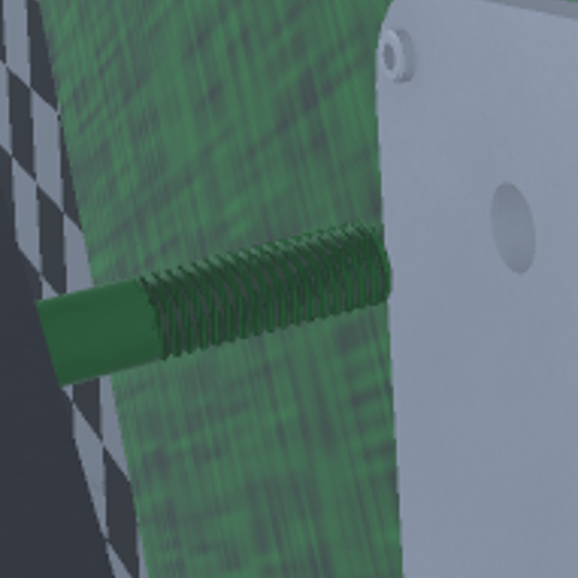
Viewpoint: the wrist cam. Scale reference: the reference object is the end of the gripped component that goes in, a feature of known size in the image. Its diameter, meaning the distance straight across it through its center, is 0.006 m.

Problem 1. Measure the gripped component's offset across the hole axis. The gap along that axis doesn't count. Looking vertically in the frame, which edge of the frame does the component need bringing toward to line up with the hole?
The top edge

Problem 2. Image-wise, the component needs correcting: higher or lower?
Higher

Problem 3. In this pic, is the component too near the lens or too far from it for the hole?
Too far

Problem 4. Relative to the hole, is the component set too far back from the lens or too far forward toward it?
Too far back from the lens, 1.2 mm.

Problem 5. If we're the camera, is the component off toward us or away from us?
away from us

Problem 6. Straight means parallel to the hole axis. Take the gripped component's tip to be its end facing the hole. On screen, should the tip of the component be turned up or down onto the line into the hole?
down
